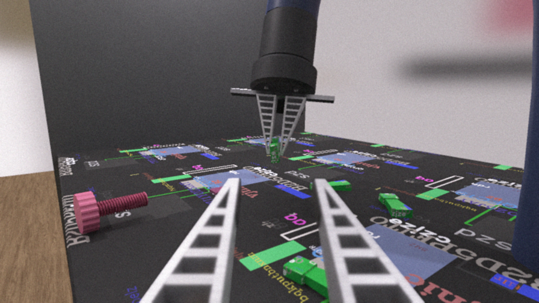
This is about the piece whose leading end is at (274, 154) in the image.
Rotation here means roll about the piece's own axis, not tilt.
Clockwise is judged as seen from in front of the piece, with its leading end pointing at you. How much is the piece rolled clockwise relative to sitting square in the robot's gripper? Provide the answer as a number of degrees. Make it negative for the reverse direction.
-12
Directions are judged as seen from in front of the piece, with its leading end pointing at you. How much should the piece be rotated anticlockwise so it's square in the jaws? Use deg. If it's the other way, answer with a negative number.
-12
